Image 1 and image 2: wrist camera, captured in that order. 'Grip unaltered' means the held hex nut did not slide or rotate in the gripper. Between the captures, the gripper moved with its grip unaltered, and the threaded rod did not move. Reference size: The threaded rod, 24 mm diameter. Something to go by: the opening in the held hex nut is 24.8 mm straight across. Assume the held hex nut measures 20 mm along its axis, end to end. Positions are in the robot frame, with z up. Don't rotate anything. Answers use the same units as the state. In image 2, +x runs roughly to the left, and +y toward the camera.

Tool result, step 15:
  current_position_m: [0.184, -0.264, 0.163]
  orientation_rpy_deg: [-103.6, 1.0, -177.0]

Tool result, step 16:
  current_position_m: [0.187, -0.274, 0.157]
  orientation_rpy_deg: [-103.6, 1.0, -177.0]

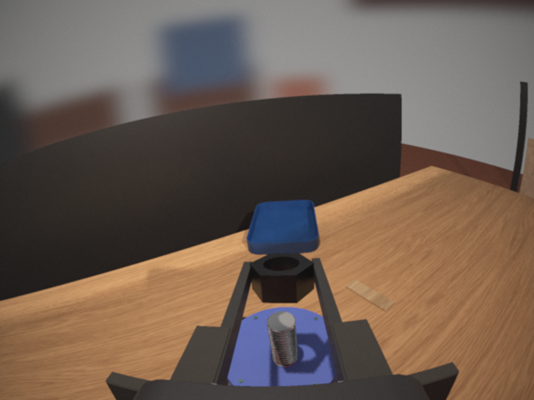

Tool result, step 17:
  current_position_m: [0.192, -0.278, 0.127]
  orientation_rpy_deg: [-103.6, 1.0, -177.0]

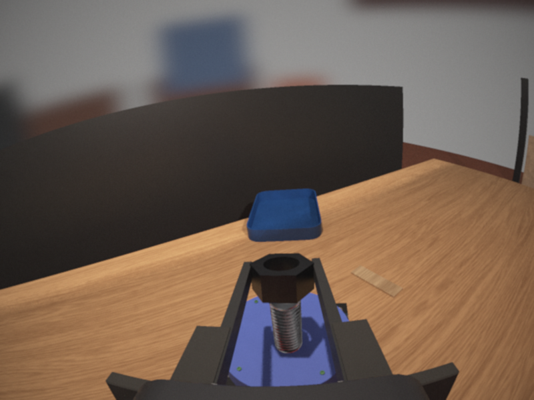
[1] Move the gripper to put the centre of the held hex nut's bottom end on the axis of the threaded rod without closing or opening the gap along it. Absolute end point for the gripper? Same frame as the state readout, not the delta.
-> [0.191, -0.279, 0.127]

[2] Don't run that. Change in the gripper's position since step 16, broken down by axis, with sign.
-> [0.005, -0.004, -0.030]
